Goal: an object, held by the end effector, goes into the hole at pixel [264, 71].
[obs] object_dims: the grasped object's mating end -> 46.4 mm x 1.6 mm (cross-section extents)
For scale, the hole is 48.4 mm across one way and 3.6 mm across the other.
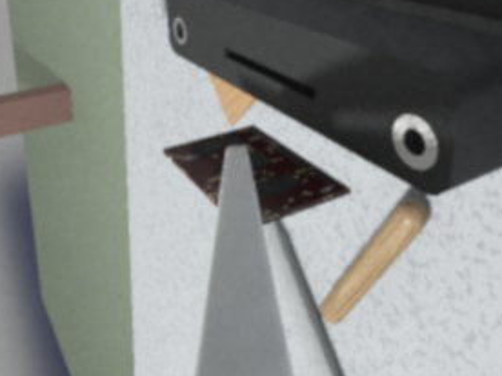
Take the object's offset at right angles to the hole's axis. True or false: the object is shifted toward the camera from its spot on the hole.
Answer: True

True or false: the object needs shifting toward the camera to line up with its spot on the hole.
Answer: False

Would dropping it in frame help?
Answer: No

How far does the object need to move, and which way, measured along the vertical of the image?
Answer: 26 mm toward the top

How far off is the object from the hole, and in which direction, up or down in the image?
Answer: 26 mm down

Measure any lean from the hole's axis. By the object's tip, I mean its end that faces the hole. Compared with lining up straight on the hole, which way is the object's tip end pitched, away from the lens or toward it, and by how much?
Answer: Toward the lens, 2°
